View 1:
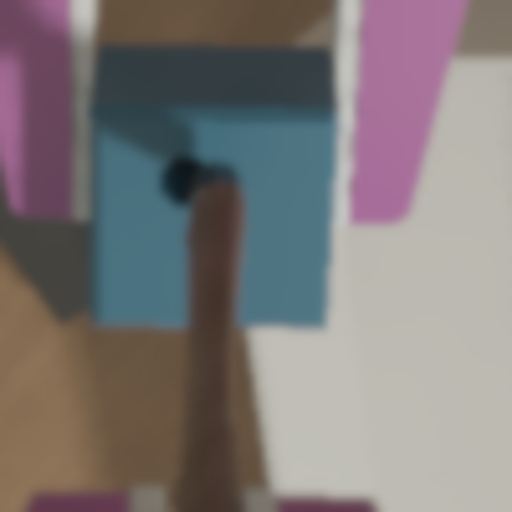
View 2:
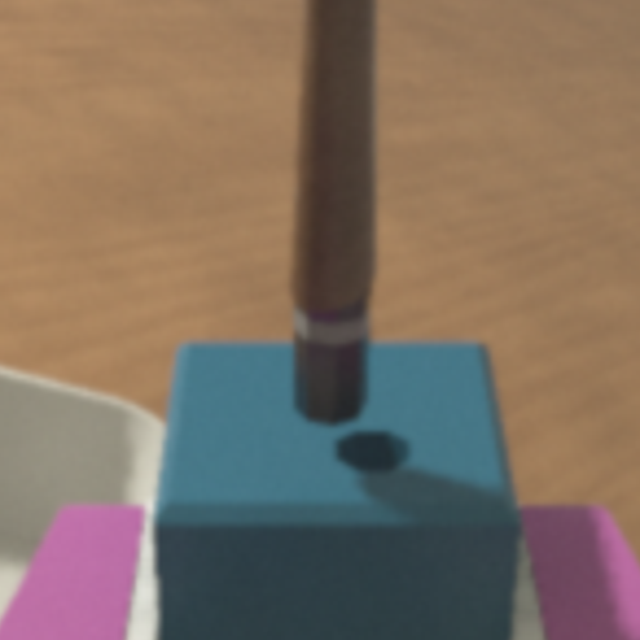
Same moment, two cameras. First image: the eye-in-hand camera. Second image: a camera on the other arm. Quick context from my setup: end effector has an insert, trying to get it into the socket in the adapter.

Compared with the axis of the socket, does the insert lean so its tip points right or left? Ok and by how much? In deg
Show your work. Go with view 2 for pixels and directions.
Tip at [330, 407]
20 mm back along its center line: [337, 118]
If it were straight, that would be at [331, 115]
The difference has a component of 5.6 px right
At about 17.29 px/mm, that's 5.6 / 17.29 = 0.3 mm
Its rear end leans asin(0.3 / 20) = 1° that way, so its tip points left
So: Left, 1 deg

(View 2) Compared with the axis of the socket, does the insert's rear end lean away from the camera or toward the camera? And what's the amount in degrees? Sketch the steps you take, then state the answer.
If it were straight, the insert would be seen about 58° from end-on
It's seen about 57° from end-on
Its rear end leans 58 - 57 = 1° toward the camera, so its tip points away from the camera
So: Toward, 1 deg

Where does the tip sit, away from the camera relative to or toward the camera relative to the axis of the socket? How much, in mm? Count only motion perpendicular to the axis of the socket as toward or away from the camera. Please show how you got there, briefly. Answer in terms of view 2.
View 2: tip at [330, 407], socket at [372, 450]
View 1: tip at [217, 183], socket at [186, 181]
Let g be the gap along the axis, d the offset away from view 2's camera, and s the offset to the right in view 2
s ≈ -2.8 mm
In view 2 it looks 2.7 mm out along the axis: 0.84 g + 0.55 d + 0.01 s = 2.7
In view 1 it looks 0.0 mm out along the axis: 0.4 g + 0.92 d - 0.01 s = 0.0
Solving: g = 4.6 mm, d = -2.0 mm
So: Toward, 2.0 mm

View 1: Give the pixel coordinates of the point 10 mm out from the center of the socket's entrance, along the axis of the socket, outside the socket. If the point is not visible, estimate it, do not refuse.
[185, 226]

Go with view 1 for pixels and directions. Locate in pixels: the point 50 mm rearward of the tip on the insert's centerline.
[207, 456]

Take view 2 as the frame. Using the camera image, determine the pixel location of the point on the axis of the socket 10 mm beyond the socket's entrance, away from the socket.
[375, 320]

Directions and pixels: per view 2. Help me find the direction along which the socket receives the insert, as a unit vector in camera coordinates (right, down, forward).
[0.00, 0.84, 0.54]

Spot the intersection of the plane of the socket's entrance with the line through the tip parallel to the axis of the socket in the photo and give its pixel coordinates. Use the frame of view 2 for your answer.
[329, 465]

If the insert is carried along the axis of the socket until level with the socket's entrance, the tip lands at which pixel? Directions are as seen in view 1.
[217, 163]
